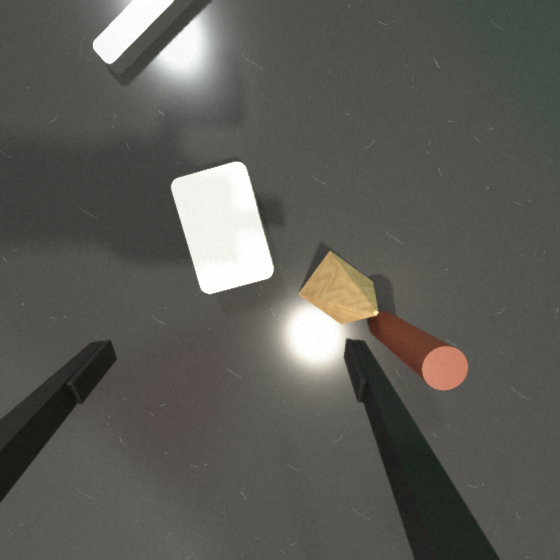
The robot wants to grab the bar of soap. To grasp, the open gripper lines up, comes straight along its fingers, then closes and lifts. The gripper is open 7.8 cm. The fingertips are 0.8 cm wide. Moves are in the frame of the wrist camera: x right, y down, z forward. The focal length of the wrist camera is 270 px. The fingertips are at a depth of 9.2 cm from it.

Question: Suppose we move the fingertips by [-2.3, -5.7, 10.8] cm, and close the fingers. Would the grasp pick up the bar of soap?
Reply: No

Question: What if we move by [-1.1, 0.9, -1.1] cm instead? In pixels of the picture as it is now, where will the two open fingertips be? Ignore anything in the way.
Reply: [55, 389] and [314, 387]

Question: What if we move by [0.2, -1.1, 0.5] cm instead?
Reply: [127, 315] and [345, 314]
